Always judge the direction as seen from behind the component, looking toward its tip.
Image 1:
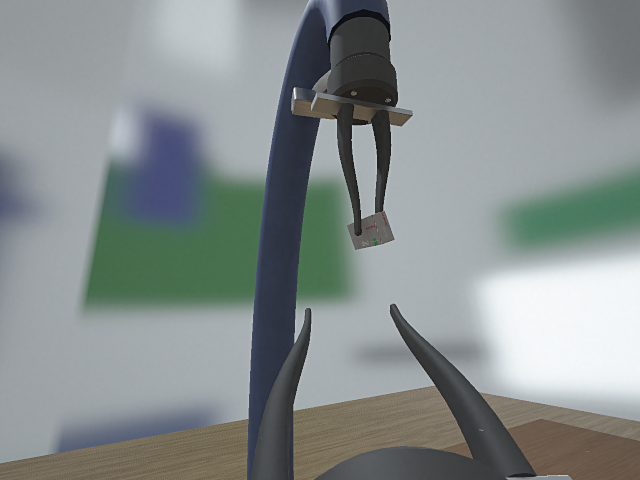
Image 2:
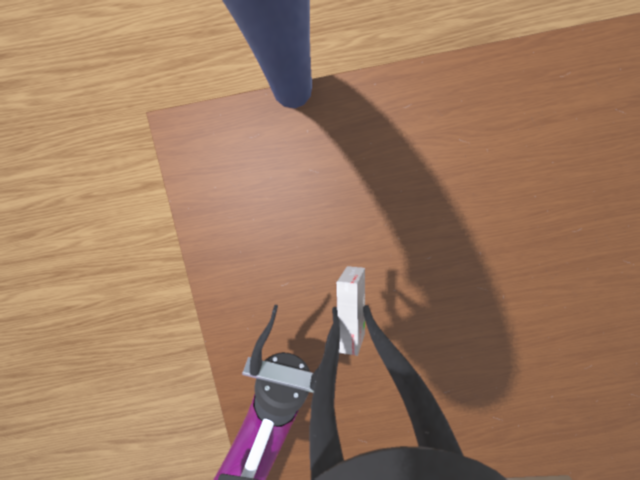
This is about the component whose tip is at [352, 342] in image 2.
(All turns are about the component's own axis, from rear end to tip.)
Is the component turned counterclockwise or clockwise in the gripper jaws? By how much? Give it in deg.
20 deg clockwise
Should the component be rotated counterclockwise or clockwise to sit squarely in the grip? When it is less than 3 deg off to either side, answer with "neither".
Counterclockwise
